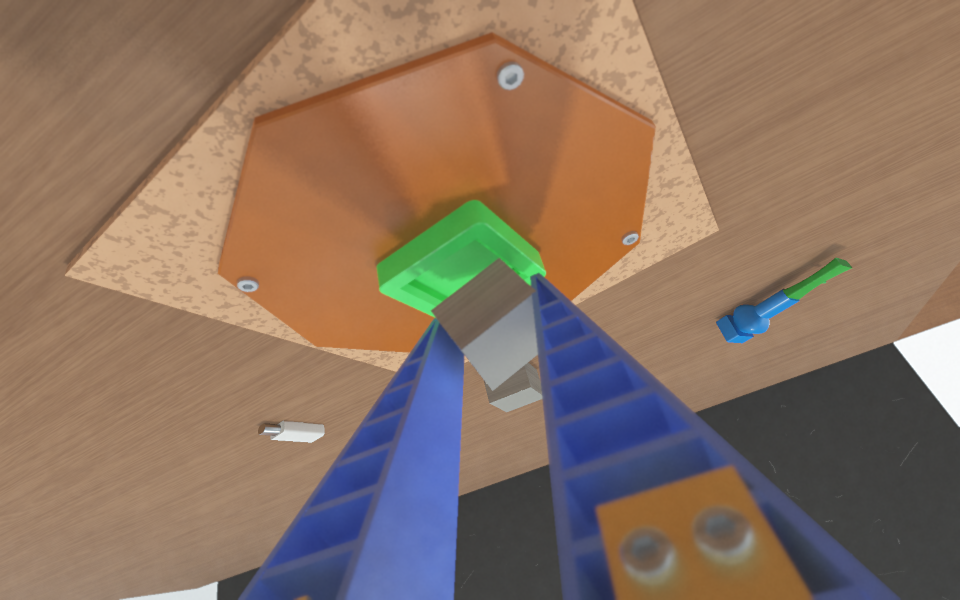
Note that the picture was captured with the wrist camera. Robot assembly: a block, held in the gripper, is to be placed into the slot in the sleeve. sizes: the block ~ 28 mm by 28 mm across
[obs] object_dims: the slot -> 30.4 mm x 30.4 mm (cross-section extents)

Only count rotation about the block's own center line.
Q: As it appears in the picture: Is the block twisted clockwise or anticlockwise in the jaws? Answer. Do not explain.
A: clockwise
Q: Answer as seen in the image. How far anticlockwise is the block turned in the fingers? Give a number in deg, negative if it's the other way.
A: -6
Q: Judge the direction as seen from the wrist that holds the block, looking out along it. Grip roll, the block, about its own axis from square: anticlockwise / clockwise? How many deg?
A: clockwise, 6°
